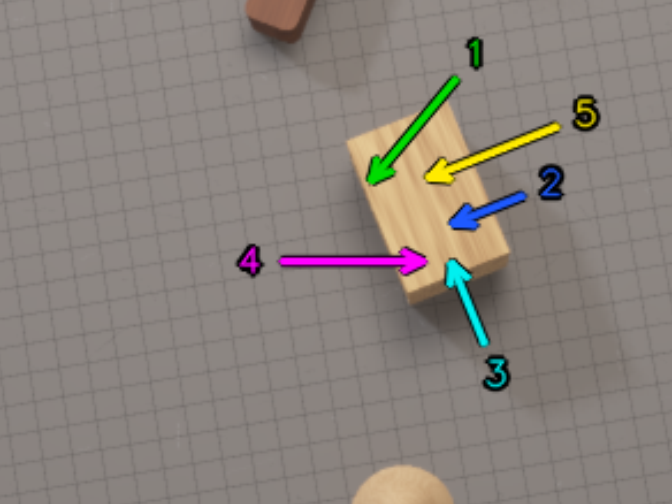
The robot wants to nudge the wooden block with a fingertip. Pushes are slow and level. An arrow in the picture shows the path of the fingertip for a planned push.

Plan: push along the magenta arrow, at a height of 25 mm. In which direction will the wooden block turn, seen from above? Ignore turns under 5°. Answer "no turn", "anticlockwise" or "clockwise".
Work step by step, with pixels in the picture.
The push goes from (282, 261) to (422, 261).
In the picture, it goes mostly right.
The center of mass is at (428, 205).
The push's line passes below the center of mass.
Pushing right, below the center of mass, turns it counterclockwise.
Answer: anticlockwise
